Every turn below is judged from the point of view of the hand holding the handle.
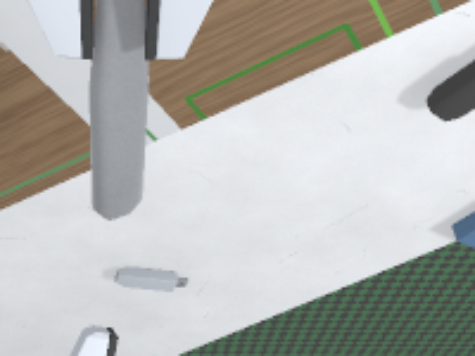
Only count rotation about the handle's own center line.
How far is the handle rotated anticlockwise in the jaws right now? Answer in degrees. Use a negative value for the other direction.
+24.9
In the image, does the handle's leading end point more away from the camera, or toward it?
away
